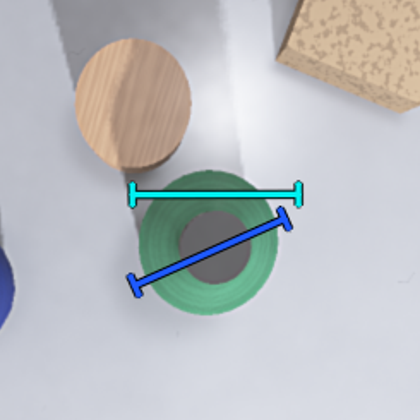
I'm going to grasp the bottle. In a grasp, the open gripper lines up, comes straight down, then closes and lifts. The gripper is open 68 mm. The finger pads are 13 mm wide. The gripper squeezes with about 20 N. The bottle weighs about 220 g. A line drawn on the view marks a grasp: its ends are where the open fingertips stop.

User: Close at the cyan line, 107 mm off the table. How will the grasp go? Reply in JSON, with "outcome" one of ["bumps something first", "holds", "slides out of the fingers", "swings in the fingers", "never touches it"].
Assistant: {"outcome": "slides out of the fingers"}
